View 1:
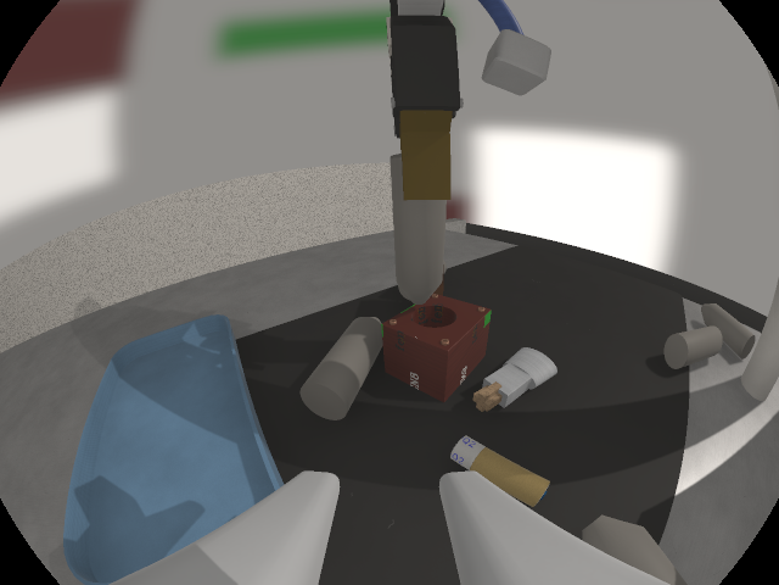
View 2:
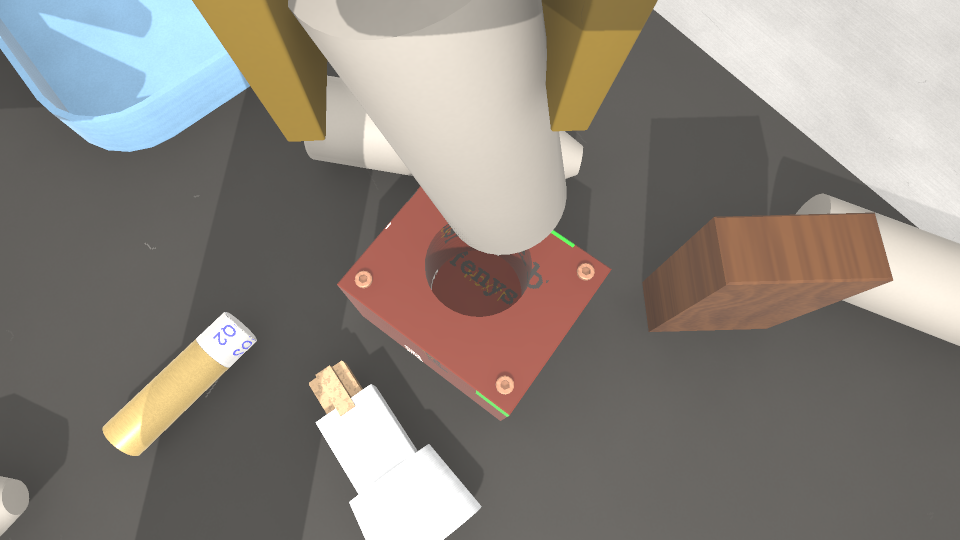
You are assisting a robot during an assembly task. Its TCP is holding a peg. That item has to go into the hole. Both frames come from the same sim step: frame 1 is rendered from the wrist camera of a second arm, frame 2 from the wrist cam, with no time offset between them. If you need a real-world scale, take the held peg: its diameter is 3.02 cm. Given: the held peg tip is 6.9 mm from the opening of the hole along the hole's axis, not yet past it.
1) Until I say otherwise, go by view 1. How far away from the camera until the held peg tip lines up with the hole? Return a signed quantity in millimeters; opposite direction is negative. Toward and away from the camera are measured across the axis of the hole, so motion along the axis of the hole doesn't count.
-9.8
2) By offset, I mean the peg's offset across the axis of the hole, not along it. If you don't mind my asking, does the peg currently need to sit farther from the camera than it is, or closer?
closer
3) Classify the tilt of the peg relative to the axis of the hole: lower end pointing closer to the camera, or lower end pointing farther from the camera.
Farther
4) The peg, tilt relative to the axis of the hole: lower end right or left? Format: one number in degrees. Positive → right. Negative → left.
-2
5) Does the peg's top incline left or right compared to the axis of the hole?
Right
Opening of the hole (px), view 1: (434, 315)
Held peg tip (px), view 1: (418, 300)
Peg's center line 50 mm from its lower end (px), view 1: (419, 233)
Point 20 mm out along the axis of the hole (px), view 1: (434, 288)
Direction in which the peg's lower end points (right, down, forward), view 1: [0.05, 0.80, 0.60]
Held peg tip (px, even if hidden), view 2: (515, 222)
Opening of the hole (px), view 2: (478, 264)
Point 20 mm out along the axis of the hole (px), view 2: (480, 239)
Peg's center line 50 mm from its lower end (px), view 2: (477, 130)
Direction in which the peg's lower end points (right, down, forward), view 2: [0.23, 0.27, 0.94]
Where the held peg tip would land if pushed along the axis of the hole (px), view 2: (513, 231)
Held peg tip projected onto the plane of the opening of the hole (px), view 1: (418, 309)
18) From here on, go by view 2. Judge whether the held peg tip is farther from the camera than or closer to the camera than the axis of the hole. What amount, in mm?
Farther, 11.5 mm
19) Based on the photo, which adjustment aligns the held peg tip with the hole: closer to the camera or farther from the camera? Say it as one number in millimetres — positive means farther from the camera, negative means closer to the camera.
-11.5
